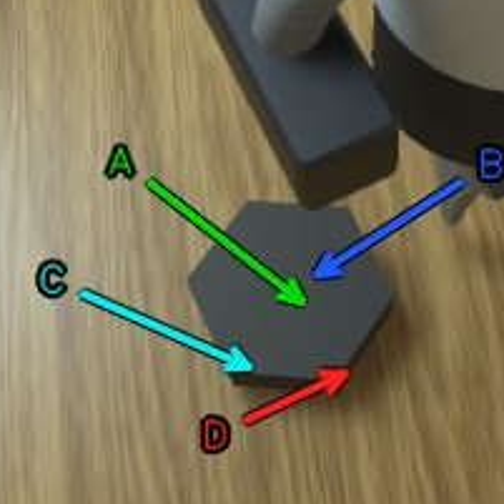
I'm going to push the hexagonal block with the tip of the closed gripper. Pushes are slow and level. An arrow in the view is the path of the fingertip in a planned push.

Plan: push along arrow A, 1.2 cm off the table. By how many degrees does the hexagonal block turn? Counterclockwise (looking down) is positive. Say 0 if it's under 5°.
0
